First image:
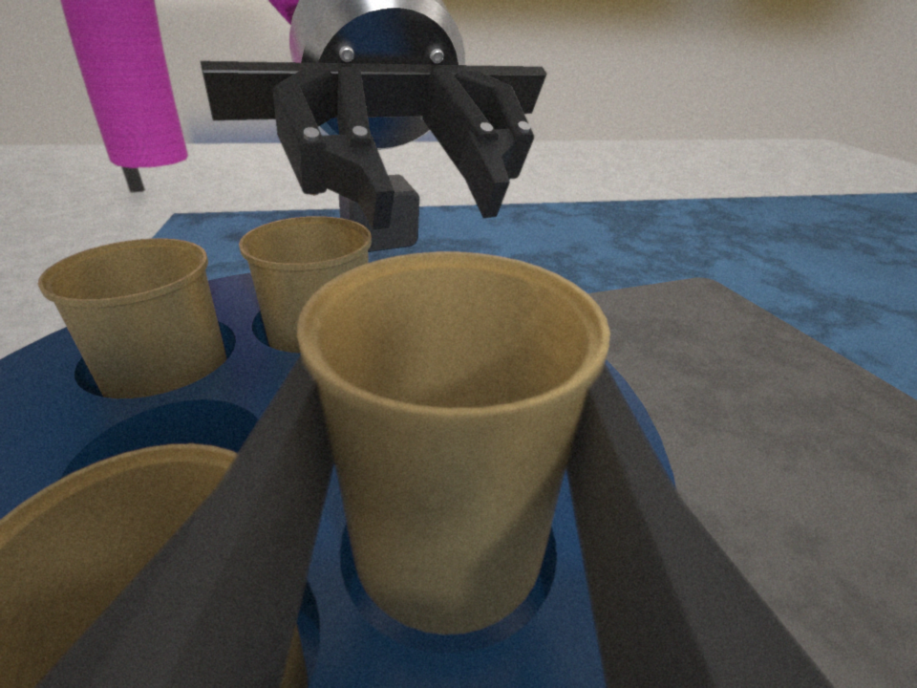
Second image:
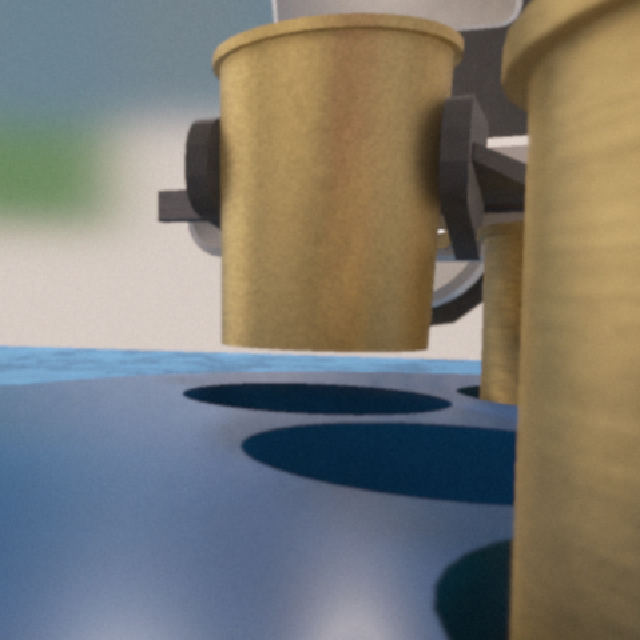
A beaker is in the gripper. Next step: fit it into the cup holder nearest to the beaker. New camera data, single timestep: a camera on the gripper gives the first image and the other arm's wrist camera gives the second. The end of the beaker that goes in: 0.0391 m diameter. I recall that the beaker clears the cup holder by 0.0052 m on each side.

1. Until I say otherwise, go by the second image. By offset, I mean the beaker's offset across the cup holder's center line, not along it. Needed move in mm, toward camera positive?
6 mm
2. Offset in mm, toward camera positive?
-6 mm
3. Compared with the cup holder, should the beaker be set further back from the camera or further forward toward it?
Further forward
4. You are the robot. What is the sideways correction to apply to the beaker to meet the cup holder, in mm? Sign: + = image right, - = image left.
-1 mm
